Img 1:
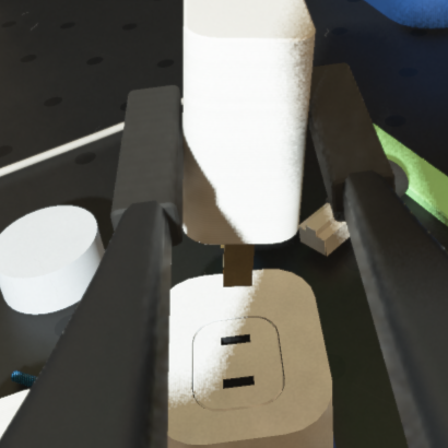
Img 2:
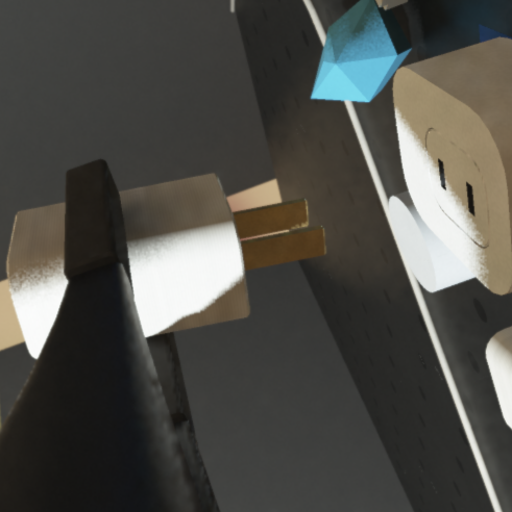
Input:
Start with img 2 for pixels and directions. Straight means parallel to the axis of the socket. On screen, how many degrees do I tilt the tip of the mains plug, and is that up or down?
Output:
5.6°, up

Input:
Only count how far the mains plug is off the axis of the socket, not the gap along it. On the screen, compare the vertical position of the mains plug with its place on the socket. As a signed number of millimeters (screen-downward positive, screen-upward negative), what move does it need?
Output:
+0.7 mm

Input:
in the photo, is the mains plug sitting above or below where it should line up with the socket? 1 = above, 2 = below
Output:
1

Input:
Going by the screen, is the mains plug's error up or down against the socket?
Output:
The error is up on the screen.

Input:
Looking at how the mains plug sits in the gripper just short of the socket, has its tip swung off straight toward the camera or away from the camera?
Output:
Its tip has swung 2.5° away from the camera.

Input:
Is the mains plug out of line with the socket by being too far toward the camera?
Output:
Yes

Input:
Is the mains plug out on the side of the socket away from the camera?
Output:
No

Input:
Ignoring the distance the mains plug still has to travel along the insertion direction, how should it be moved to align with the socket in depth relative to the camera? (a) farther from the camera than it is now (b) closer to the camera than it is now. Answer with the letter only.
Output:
a
